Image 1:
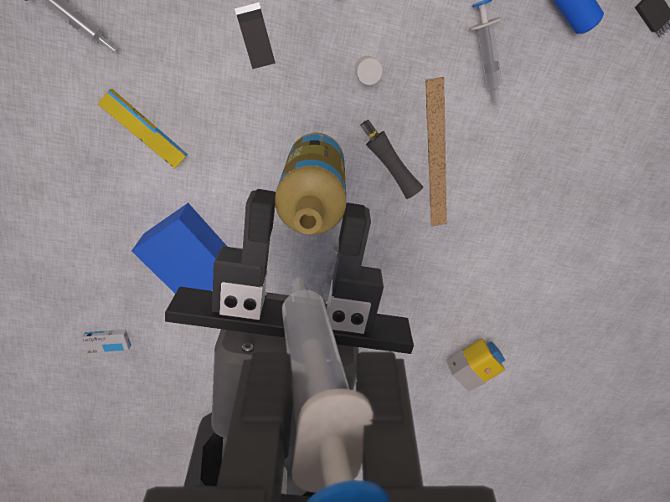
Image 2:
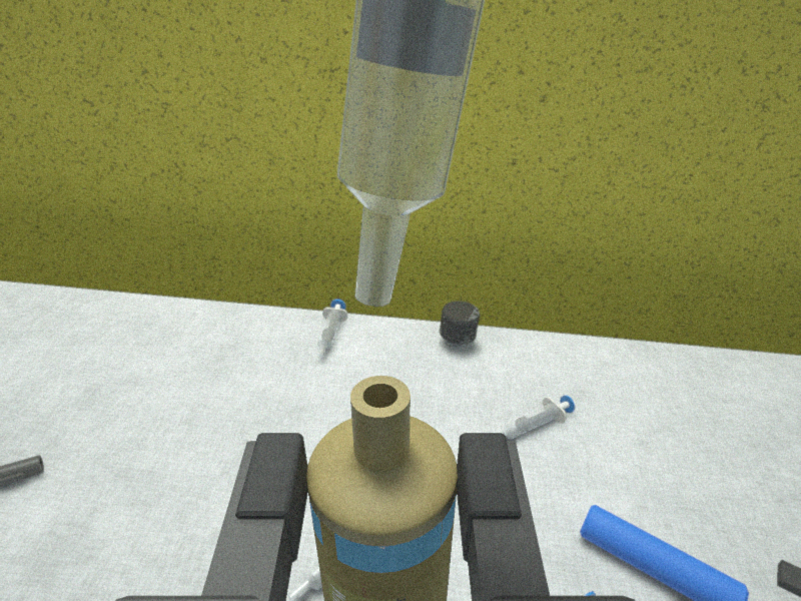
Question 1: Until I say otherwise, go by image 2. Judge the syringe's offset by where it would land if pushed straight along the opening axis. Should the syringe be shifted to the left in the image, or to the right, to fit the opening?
It should be shifted to the right.
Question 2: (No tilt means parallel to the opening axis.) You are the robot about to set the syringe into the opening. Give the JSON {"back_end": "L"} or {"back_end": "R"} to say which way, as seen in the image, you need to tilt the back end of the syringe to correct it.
{"back_end": "L"}
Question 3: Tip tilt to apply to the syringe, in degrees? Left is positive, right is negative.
-10°
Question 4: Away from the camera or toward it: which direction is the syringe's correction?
Away from the camera.
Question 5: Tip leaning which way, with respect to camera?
Toward the camera.
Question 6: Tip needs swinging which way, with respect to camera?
Away from the camera.
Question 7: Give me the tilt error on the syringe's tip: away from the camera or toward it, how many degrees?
Toward the camera, 4°
